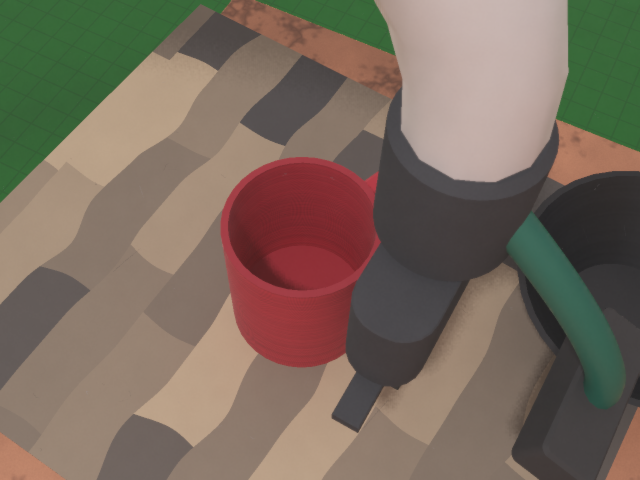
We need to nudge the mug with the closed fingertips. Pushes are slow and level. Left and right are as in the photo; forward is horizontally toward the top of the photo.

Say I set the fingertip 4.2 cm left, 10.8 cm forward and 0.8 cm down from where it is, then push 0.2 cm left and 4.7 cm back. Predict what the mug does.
It slides along with almost no turn.
